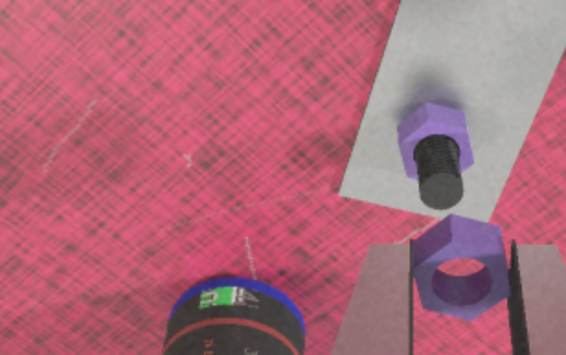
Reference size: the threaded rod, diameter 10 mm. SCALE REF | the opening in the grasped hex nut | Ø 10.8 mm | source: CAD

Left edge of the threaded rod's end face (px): (420, 196)
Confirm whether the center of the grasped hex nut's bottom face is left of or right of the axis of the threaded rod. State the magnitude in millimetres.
Right, 2.0 mm
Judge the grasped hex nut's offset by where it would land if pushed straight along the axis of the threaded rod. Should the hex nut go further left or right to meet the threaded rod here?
left
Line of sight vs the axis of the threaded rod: 34.5°
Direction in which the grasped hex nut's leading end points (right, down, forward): [0.03, -0.62, 0.78]
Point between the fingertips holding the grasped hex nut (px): (461, 270)
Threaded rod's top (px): (441, 192)
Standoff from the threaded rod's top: 38.0 mm
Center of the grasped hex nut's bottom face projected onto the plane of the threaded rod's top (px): (444, 143)
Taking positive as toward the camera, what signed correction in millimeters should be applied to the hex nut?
-12.4 mm
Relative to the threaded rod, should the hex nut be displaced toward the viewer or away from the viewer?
Away from the viewer
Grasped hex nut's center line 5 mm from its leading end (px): (461, 270)
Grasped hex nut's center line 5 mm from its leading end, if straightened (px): (462, 269)
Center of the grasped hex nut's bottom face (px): (460, 252)
